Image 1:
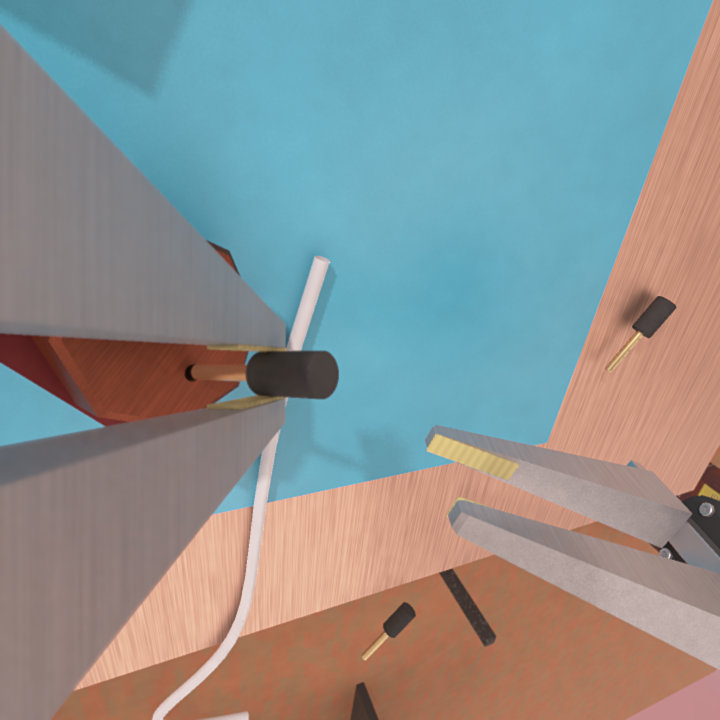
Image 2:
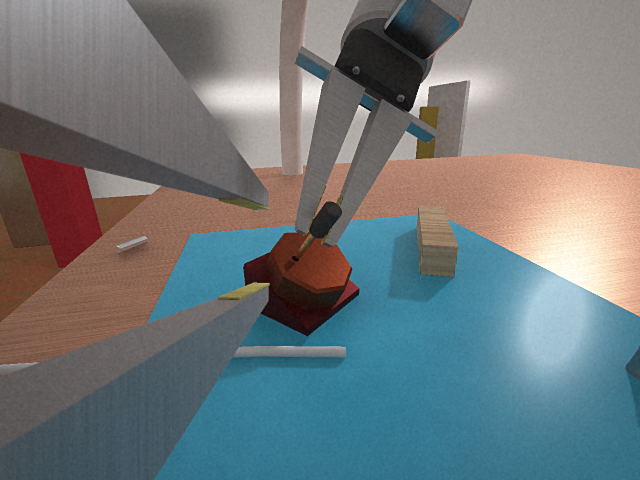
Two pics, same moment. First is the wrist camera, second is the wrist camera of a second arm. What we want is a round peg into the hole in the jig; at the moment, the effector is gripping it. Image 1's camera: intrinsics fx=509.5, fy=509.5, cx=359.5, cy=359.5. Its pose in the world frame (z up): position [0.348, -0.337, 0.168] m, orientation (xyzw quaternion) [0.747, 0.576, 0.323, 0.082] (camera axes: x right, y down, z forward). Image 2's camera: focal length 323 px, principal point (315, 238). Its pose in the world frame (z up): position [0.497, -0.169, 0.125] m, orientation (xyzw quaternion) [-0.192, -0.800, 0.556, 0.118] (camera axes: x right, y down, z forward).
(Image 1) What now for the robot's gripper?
Swing the round peg's back end 9° toward the bottom of the picture and 6° nearer to the camera, pivoting on its tip. Move the round peg 0.6 mm toward the bottom of the picture. Then slide it straight in.
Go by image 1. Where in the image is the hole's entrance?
(192, 373)
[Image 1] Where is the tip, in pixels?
(197, 372)
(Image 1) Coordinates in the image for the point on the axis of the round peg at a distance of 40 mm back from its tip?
(302, 374)
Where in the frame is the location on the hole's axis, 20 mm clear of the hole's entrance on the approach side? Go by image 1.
(230, 384)
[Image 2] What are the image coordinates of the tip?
(297, 256)
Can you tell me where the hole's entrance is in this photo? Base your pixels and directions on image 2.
(295, 258)
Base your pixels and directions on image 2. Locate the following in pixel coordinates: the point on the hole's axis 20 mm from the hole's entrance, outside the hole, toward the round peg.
(306, 235)
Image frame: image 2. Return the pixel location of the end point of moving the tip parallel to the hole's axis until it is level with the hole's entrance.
(296, 258)
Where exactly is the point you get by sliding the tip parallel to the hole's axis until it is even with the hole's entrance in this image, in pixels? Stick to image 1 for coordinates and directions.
(192, 370)
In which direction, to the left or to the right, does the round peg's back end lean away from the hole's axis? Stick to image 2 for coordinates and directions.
Right
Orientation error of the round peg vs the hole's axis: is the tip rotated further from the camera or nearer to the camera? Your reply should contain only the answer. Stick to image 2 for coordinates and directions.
Further
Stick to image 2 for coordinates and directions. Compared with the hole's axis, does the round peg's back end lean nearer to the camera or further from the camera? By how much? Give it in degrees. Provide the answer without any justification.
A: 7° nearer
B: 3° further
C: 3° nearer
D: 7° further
A
